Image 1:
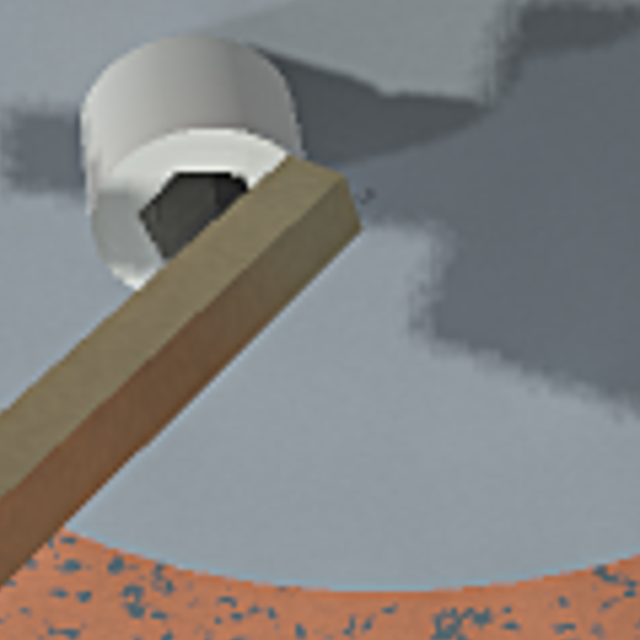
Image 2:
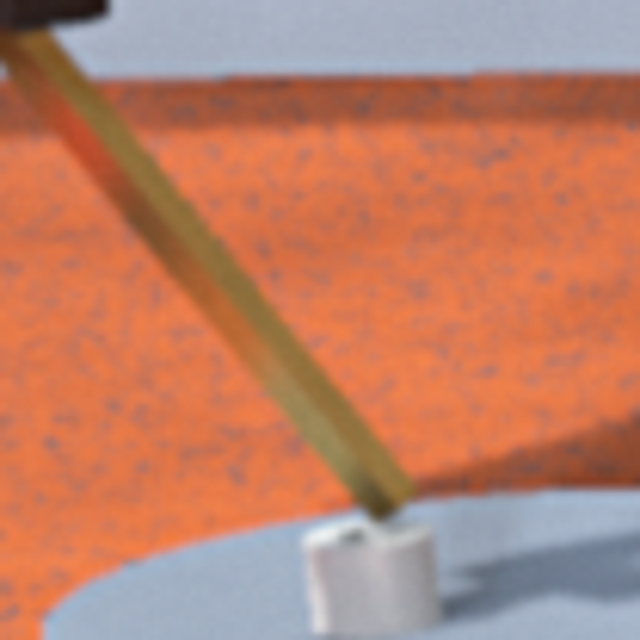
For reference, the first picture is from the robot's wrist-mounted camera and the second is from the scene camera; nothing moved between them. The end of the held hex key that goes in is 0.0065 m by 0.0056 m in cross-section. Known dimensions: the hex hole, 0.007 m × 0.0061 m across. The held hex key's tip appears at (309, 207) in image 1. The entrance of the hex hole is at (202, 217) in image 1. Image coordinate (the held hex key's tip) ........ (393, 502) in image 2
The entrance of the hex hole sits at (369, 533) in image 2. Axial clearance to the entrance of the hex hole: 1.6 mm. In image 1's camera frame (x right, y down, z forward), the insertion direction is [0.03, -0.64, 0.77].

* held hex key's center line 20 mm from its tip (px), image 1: (143, 364)
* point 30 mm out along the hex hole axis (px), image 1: (267, 613)
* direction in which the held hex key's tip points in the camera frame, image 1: [0.55, -0.40, 0.73]
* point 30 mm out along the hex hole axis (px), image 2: (334, 219)
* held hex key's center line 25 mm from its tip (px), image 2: (237, 309)
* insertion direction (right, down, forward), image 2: [0.04, 0.96, 0.28]
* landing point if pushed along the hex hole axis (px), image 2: (395, 519)
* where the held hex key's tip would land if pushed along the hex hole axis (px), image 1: (305, 189)

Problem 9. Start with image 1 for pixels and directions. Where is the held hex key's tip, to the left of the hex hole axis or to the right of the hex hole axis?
right

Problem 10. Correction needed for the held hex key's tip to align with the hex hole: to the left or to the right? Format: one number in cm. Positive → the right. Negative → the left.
-0.57

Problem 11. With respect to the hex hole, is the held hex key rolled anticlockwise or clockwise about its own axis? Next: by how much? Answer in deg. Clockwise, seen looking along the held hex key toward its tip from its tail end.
0 deg

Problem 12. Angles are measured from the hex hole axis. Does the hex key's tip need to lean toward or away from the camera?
It needs to lean toward the camera.

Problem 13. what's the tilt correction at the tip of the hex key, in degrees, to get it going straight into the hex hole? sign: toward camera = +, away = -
+19°

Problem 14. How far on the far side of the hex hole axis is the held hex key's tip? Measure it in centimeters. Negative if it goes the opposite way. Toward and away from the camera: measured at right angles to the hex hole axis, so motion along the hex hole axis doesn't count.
-0.06

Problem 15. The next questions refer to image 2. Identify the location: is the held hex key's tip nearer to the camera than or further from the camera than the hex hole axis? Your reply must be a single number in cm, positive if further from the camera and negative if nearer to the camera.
0.51
